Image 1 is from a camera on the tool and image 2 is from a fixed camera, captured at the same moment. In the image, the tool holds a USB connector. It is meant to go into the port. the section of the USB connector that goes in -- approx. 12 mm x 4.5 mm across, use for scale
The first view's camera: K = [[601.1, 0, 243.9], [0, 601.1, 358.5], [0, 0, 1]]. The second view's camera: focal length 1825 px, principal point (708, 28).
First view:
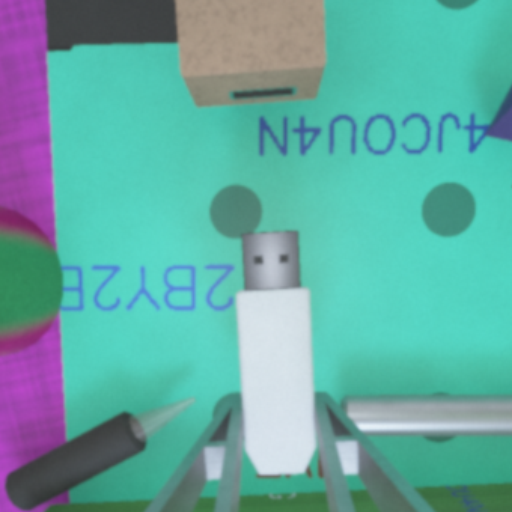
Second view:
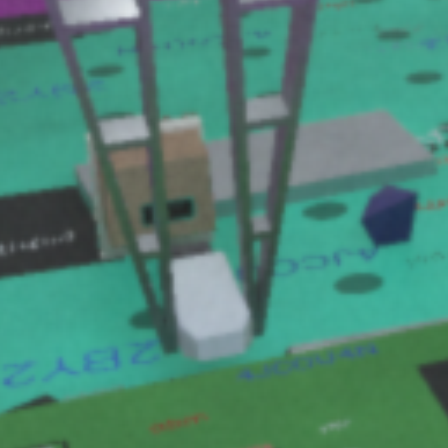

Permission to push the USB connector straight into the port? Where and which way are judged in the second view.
Yes. It's lined up and straight, so guide it straight in.
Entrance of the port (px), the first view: (262, 93)
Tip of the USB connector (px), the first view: (269, 232)
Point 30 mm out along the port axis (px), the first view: (270, 241)
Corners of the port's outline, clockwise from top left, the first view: (232, 91), (293, 87), (292, 94), (233, 98)
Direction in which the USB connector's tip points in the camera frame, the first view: [-0.06, -0.99, -0.15]
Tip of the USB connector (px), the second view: (184, 252)
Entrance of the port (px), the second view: (168, 211)
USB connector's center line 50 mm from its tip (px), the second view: (219, 341)
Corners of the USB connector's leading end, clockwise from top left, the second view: (158, 248), (208, 240), (210, 256), (160, 265)
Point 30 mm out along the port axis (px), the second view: (186, 256)
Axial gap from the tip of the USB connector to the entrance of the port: 28 mm
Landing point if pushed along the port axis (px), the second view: (168, 211)
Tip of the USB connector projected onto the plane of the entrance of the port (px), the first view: (262, 93)
